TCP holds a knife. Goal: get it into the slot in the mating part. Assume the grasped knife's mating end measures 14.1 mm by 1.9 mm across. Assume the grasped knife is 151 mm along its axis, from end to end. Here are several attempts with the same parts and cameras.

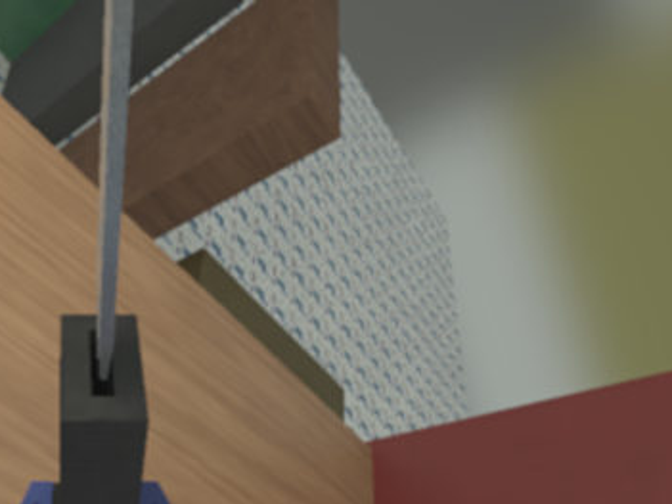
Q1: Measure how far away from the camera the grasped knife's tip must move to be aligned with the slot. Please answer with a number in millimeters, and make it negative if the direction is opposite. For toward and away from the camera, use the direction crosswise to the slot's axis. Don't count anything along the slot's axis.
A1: 0.0

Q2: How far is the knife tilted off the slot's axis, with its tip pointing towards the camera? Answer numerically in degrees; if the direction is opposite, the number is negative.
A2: 0

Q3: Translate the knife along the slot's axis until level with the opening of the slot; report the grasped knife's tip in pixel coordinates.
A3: (102, 361)

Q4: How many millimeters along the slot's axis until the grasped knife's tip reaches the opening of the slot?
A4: 0.4 mm

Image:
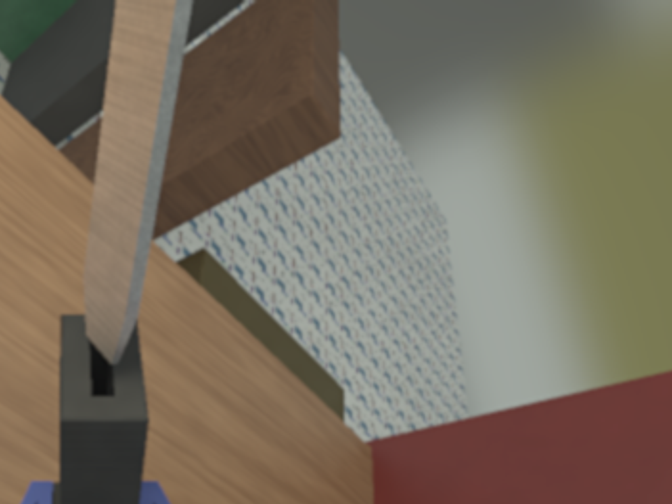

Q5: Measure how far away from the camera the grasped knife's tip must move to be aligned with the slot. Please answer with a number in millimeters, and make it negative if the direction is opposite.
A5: -0.5

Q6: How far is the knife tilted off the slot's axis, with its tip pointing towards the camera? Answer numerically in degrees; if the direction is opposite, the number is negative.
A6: 11

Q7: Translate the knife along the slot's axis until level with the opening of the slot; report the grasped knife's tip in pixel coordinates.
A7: (101, 359)

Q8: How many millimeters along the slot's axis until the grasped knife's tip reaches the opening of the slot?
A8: 1.9 mm

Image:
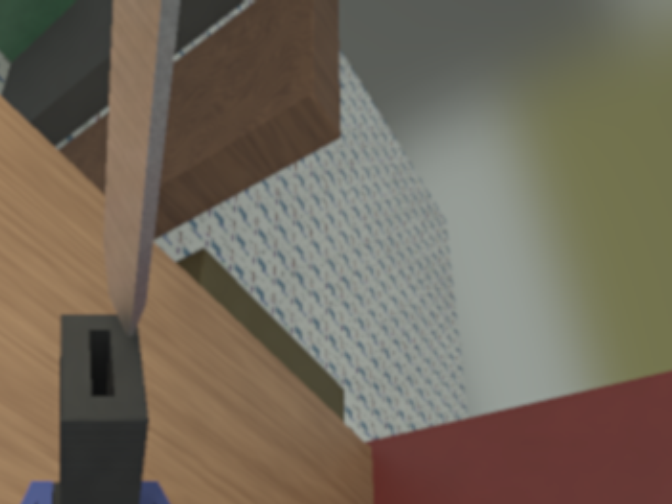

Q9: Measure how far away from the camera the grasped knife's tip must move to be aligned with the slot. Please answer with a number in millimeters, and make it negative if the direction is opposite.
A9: -9.2

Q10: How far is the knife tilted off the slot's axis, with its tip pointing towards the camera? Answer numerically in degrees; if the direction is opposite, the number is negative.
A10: -8

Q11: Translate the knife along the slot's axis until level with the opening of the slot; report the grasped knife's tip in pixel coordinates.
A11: (120, 324)

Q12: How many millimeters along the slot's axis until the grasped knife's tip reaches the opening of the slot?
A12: 1.7 mm

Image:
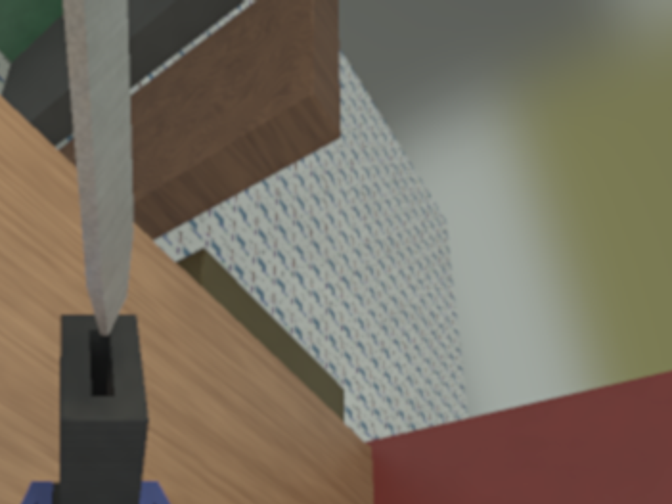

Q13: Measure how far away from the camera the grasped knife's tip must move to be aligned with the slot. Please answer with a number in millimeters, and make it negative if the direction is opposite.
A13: 4.3

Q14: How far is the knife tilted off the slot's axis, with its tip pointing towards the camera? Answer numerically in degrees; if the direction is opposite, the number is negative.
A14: 2

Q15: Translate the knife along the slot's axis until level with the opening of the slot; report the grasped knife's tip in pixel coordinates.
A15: (110, 381)

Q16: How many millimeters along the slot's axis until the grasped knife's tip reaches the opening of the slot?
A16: 11.0 mm

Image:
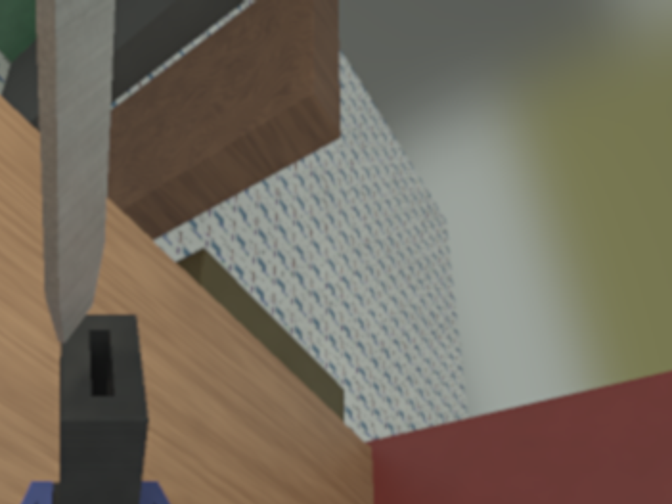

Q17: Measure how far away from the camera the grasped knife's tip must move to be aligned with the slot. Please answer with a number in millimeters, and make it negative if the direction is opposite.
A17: 3.2

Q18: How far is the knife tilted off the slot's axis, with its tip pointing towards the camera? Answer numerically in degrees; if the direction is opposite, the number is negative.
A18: 0

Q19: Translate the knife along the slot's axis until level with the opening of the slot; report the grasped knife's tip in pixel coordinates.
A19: (75, 375)

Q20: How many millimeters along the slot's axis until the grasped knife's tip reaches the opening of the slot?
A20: 8.9 mm

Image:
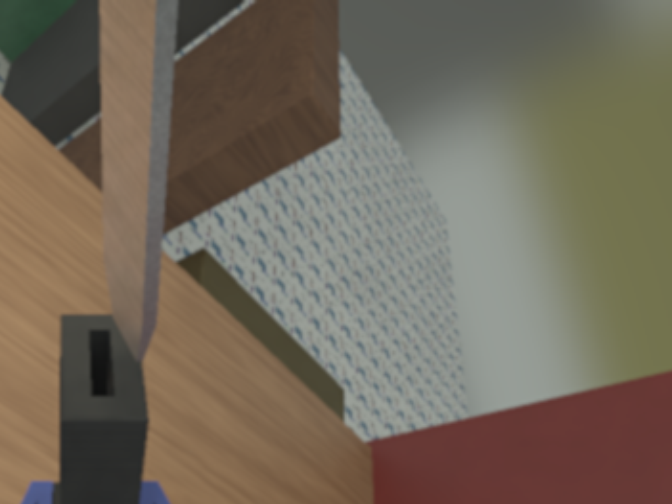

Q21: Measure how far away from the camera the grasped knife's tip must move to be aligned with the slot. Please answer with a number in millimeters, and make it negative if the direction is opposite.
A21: 3.3

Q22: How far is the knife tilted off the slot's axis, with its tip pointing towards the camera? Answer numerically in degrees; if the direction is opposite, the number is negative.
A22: -6

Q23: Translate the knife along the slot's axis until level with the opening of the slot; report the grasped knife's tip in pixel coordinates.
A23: (124, 377)

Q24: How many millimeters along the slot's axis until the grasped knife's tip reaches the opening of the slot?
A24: 6.8 mm

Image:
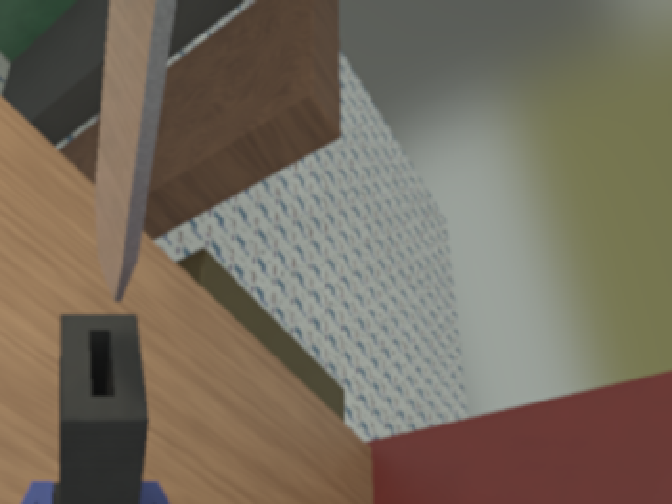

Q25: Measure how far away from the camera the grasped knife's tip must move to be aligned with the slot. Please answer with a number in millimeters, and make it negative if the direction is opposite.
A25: -1.4

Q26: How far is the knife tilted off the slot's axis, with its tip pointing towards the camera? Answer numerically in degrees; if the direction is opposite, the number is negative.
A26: -7

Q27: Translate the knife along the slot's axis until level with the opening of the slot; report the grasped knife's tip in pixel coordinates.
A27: (105, 355)

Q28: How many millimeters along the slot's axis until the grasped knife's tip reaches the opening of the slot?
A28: 12.7 mm

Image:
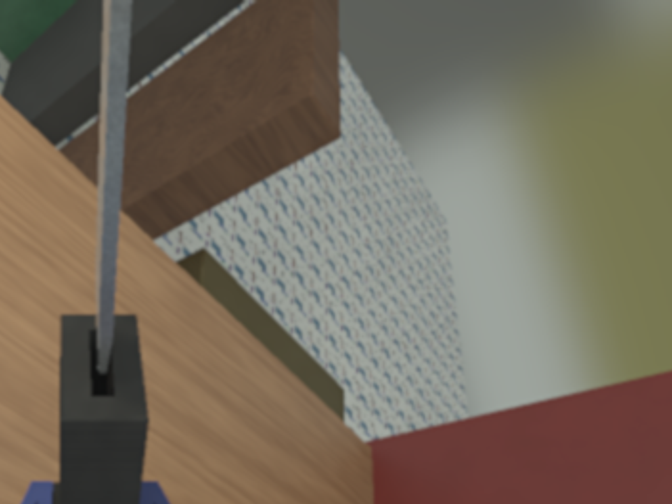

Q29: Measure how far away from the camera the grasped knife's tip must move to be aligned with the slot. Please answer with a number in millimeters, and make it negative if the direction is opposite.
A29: 0.0

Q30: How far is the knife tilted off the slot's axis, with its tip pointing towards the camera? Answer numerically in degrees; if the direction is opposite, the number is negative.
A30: 0

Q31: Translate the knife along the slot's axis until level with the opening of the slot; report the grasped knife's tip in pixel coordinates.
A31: (101, 361)

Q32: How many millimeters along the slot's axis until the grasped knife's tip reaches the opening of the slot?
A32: 1.6 mm
